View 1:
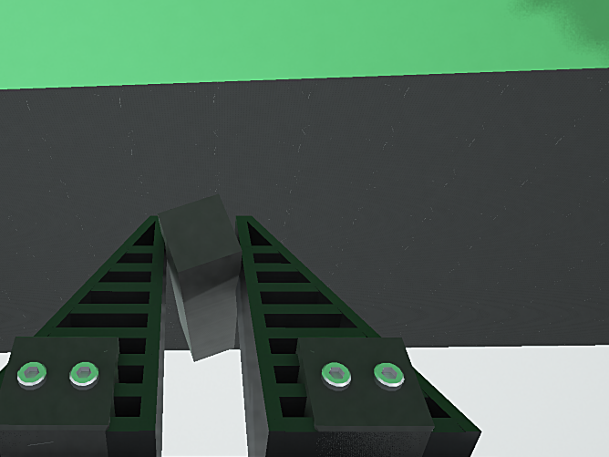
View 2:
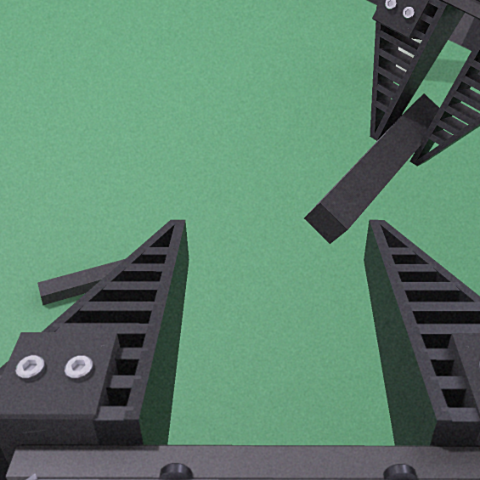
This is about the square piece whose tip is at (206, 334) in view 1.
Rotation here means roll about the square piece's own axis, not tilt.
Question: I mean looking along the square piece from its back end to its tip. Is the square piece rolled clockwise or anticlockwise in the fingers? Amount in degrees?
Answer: anticlockwise, 19°
